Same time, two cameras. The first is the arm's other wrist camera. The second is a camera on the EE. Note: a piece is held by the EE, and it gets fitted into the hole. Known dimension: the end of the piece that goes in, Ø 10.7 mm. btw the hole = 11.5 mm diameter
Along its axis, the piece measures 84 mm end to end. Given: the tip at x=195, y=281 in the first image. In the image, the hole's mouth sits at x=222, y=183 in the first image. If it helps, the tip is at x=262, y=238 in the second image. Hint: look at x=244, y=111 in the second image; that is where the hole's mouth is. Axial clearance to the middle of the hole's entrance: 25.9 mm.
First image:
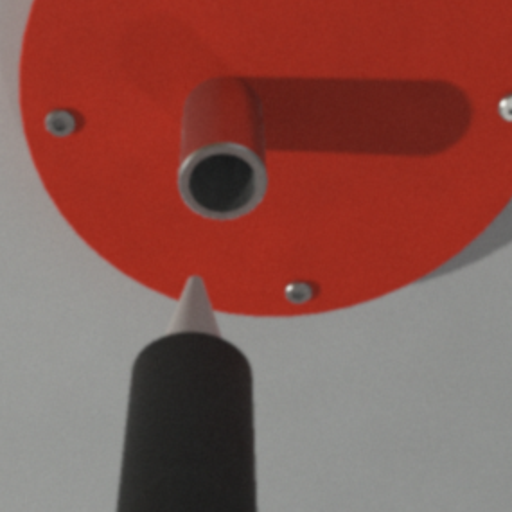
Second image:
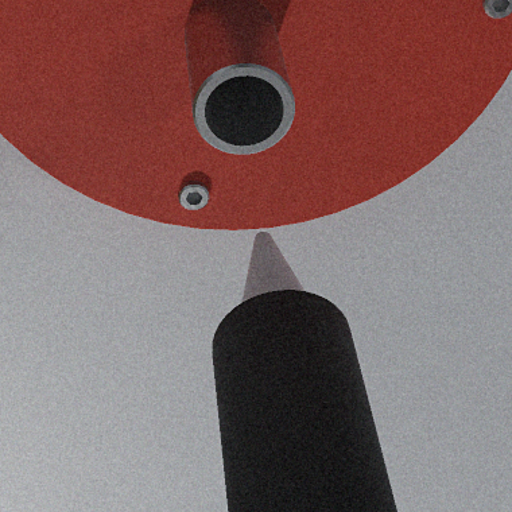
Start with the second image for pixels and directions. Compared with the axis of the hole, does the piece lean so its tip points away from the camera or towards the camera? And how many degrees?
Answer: 0°

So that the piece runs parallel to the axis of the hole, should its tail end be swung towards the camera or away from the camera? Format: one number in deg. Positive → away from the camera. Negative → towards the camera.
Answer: 0

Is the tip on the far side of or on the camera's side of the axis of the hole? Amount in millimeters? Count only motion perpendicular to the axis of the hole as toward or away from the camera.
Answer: Far side, 4.1 mm

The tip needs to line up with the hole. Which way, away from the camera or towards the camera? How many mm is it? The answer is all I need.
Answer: Towards, 4.1 mm
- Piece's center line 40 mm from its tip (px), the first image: x=187, y=490
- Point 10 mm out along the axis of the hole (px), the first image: x=222, y=216
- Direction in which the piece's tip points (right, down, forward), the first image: [0.06, -0.64, 0.77]
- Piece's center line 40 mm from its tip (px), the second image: x=304, y=470
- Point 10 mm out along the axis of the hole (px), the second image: x=251, y=147
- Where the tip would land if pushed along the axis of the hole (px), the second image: x=244, y=136
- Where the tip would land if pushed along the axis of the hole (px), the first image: x=198, y=189
